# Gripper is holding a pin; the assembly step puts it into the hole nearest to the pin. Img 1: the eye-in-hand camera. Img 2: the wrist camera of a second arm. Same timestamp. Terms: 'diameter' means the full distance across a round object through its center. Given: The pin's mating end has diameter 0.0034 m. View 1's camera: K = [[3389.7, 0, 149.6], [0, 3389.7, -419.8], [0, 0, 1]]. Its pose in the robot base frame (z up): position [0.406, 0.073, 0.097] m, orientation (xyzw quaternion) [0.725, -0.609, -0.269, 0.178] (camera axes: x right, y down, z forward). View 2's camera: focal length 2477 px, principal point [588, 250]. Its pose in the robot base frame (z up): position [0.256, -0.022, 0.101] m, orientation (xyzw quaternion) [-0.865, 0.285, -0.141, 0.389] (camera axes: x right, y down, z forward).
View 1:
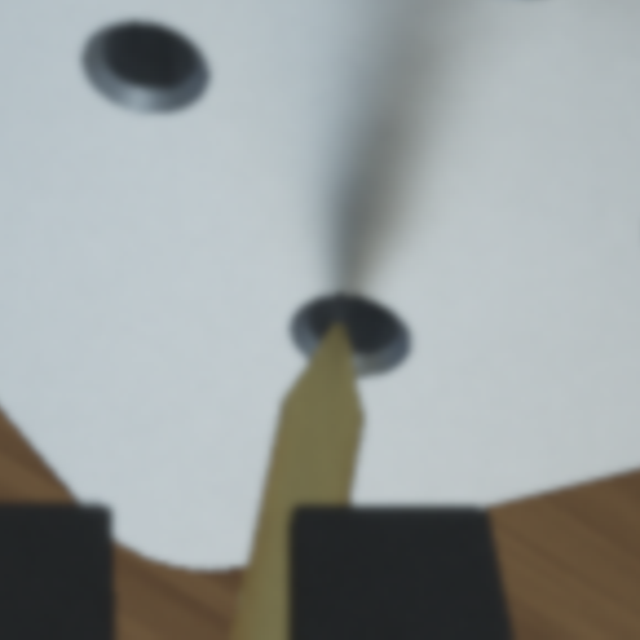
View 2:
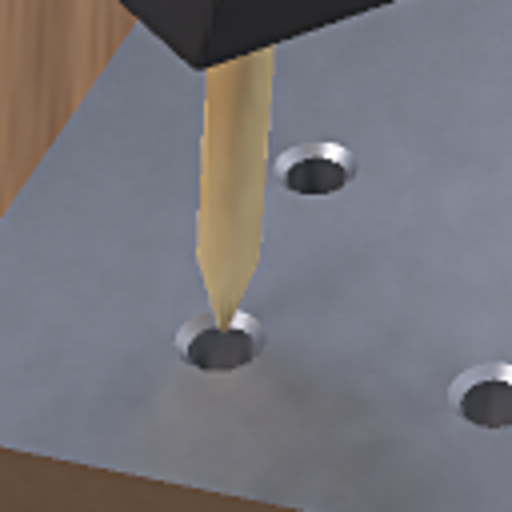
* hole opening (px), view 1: [350, 335]
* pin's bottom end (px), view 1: [338, 328]
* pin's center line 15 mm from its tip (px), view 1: [286, 599]
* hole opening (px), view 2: [220, 340]
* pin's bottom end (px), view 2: [223, 329]
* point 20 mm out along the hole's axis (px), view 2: [190, 51]
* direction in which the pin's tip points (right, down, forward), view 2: [-0.13, 0.81, 0.57]
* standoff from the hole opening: 0 mm
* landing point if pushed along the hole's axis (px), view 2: [223, 331]
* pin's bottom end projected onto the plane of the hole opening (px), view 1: [339, 324]

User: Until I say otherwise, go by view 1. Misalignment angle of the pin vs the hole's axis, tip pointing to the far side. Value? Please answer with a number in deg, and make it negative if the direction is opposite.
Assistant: 9

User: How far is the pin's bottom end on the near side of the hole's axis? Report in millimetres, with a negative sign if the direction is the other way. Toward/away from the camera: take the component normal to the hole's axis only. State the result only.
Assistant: 1

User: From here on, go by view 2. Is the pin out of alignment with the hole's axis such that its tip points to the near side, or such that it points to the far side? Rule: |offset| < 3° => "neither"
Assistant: near side
